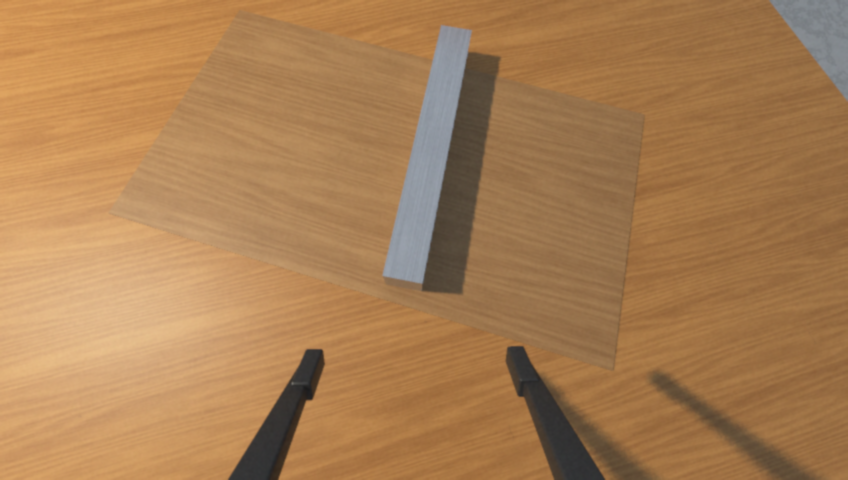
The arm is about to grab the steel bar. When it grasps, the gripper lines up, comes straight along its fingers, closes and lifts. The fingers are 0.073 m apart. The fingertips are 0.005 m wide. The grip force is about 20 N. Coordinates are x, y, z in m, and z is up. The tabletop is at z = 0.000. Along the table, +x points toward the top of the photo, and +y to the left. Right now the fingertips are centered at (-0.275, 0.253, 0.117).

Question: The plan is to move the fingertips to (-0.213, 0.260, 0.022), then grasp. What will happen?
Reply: It swings in the fingers, since they grip too far from its center of mass.

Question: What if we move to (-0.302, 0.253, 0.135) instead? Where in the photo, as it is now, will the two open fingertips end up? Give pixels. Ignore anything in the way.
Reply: (302, 444) and (525, 440)

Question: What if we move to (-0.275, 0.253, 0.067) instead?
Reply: (348, 355) and (482, 353)

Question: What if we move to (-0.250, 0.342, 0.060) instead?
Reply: (196, 310) and (324, 308)

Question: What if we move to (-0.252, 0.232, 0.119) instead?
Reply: (378, 297) and (551, 296)
